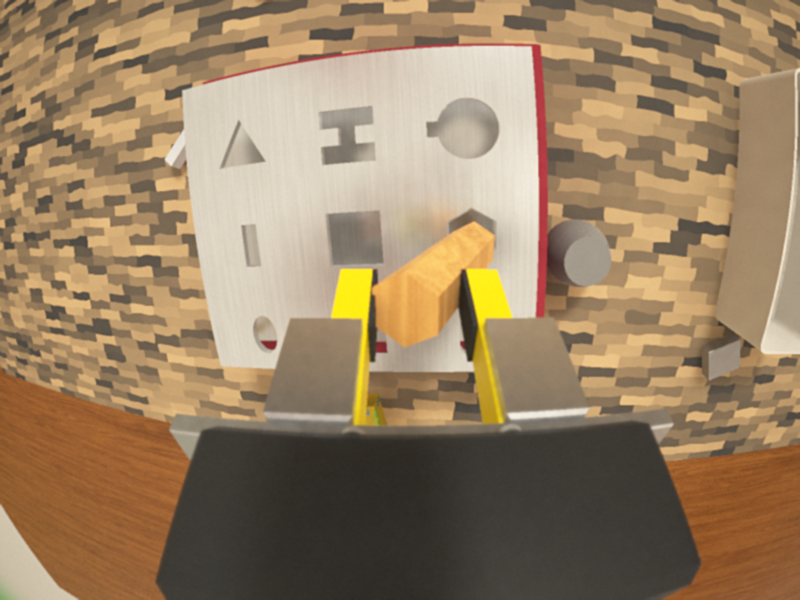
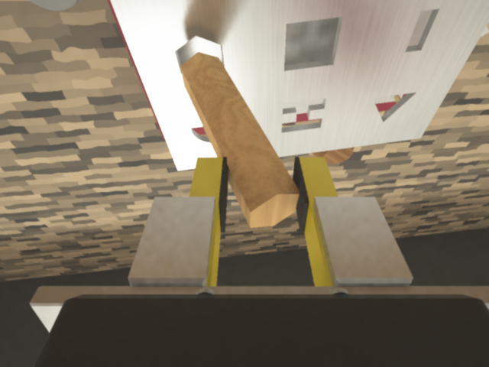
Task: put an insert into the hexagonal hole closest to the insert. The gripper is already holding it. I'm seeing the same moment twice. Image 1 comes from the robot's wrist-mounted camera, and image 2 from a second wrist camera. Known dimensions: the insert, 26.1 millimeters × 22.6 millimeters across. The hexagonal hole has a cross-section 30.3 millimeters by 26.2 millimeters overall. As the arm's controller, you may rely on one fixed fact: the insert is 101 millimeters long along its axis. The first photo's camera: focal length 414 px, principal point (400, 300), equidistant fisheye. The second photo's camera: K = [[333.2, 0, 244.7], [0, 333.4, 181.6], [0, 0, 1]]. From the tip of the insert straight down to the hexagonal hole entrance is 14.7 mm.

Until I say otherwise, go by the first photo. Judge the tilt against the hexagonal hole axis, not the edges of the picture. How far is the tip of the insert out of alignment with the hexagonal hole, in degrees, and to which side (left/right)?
15 degrees, right
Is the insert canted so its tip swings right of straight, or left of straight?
Right
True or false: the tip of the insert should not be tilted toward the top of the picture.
True
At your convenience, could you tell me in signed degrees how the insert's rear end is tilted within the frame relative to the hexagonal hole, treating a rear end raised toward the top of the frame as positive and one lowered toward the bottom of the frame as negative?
-2°
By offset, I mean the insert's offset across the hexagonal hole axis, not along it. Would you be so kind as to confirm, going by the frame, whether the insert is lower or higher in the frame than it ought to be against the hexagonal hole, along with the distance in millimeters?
Lower, 2.8 mm
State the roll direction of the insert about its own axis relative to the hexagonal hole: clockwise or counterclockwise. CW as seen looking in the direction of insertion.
Clockwise
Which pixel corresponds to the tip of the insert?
(473, 245)
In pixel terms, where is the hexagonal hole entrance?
(471, 235)
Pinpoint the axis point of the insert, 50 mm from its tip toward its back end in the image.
(448, 269)
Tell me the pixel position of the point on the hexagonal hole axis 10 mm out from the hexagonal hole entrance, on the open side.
(472, 238)
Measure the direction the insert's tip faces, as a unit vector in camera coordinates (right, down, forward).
[0.38, -0.33, 0.87]
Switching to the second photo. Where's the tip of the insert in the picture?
(201, 71)
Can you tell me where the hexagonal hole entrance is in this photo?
(200, 59)
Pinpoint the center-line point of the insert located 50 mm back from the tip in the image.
(231, 129)
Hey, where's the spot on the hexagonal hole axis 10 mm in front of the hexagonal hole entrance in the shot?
(201, 70)
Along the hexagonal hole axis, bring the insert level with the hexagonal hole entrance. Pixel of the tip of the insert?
(199, 55)
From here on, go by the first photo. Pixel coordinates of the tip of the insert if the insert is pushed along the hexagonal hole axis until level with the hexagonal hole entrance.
(472, 240)
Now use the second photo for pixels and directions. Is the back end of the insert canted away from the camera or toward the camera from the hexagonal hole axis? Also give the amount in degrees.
Toward, 3°
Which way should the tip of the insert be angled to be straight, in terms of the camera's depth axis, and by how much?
Toward the camera, 3°
